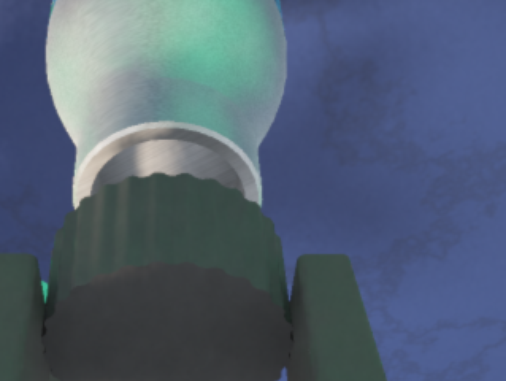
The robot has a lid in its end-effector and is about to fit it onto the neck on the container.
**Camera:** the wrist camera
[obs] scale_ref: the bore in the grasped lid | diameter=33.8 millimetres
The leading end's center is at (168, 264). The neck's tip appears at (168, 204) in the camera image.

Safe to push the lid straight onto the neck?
Yes. It's lined up and straight, so guide it straight on.
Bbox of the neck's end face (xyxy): [76, 128, 258, 268]
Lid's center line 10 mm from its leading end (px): (168, 309)
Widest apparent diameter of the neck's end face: 182 px
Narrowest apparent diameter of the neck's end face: 140 px
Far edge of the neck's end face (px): (168, 268)
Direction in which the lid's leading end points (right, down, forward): [-0.03, -0.78, 0.62]
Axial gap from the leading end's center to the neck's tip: 15.1 mm
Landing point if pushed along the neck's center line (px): (167, 203)
